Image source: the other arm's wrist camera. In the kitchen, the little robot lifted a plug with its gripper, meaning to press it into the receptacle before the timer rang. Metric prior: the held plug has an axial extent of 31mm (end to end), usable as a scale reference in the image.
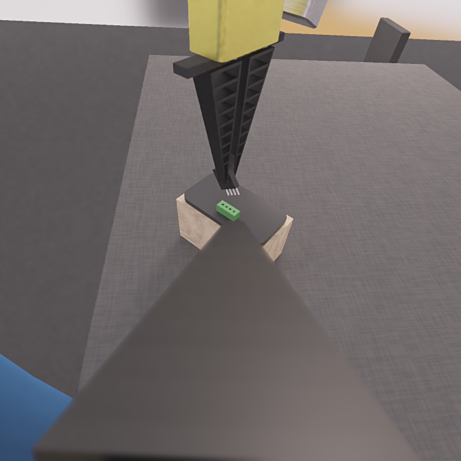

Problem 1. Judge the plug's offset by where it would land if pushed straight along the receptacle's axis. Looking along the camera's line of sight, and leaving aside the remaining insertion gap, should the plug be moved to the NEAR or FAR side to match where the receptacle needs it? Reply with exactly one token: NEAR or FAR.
FAR
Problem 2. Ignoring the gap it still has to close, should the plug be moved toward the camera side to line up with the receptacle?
No
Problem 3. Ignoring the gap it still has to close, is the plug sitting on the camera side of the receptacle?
Yes
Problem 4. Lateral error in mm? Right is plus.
4.0 mm
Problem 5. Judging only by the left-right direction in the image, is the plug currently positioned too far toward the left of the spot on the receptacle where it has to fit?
No
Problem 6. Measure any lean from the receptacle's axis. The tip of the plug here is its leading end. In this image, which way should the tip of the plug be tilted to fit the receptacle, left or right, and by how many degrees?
Left, 28 degrees
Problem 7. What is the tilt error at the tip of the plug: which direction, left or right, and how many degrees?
Right, 28°
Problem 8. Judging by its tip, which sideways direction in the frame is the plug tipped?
Right
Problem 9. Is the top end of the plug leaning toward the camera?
No
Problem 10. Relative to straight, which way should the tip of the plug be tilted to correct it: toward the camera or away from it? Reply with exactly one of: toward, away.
away
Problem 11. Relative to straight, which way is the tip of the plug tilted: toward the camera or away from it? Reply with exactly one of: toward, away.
toward
